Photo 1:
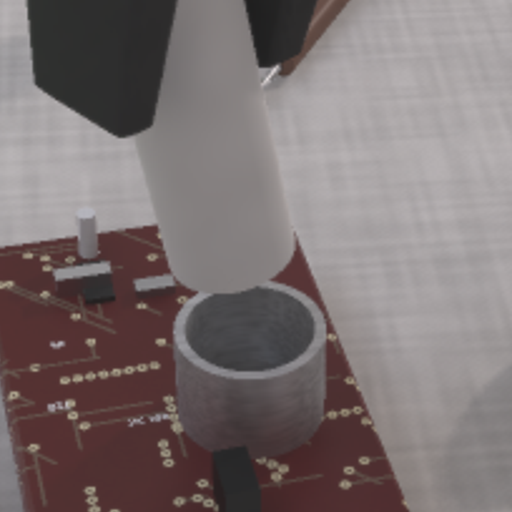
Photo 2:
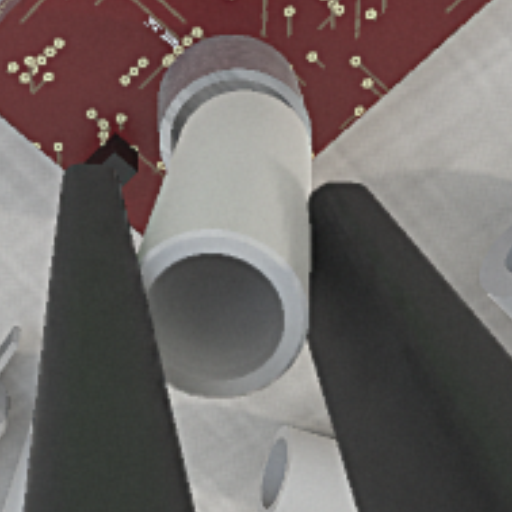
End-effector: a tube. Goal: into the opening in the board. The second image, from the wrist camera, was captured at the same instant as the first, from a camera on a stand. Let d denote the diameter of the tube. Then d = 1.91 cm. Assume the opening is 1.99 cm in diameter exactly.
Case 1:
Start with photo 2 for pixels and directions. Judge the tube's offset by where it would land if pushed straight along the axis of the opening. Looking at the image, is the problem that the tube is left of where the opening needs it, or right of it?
It's right of it.

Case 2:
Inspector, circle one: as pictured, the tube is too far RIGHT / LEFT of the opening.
Right

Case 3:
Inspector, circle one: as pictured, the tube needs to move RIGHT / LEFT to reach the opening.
Left

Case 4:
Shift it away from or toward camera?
Away

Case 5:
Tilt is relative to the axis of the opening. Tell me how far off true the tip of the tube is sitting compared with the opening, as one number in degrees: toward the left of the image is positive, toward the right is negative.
-6°

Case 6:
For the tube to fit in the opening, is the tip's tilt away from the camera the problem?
Yes

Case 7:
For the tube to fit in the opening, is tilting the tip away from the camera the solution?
No
